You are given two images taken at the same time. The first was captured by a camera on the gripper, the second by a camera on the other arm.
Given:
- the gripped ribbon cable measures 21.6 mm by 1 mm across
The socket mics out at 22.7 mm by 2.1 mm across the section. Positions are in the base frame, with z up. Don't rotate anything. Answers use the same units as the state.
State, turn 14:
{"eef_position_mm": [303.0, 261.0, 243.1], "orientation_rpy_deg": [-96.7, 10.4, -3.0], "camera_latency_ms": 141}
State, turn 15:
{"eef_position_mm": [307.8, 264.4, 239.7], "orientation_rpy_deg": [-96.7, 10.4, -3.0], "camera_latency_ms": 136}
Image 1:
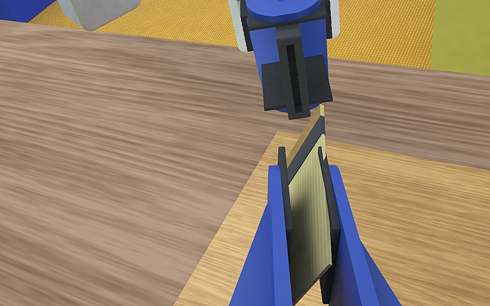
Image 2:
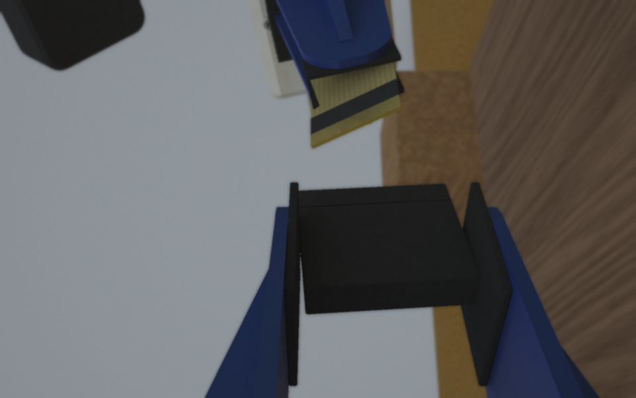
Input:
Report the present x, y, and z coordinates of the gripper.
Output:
[307.8, 264.4, 239.7]
